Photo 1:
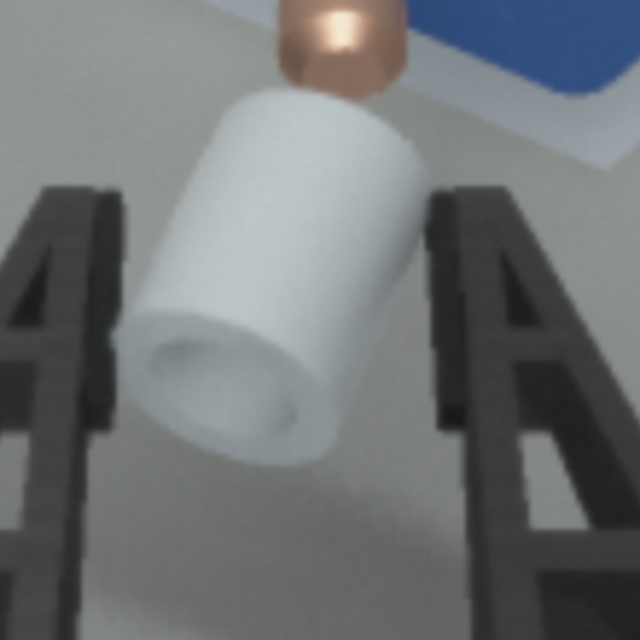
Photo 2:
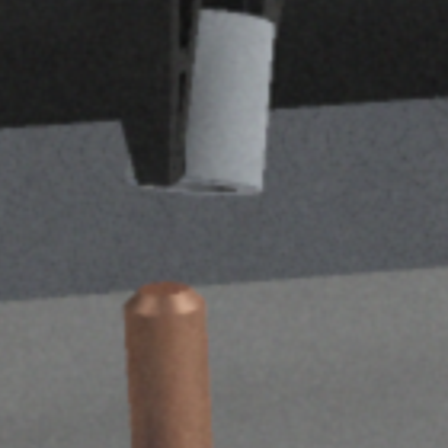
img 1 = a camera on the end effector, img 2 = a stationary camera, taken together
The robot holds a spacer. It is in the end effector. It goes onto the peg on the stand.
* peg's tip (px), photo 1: (343, 75)
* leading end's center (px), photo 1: (325, 168)
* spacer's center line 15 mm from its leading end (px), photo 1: (255, 319)
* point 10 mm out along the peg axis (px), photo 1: (345, 171)
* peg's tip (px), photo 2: (163, 288)
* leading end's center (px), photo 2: (194, 187)
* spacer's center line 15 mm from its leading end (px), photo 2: (202, 70)
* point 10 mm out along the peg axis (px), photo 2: (159, 213)
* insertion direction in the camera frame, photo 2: [0.04, 0.96, 0.28]
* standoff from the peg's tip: 13 mm
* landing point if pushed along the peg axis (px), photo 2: (199, 286)
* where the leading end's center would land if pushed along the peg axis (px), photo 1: (323, 39)

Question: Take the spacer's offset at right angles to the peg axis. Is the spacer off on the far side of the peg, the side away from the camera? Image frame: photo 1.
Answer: No

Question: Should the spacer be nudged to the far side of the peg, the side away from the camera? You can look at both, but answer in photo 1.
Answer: Yes

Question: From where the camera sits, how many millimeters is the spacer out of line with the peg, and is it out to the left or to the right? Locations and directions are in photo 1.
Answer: 2 mm, to the left

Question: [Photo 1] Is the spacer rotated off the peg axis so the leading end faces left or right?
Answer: right

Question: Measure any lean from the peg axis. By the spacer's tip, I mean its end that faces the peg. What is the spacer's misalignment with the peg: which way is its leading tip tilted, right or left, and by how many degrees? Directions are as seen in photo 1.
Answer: Right, 20.5 degrees

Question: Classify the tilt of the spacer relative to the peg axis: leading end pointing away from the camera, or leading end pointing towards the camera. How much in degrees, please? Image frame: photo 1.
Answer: 0.9 deg away
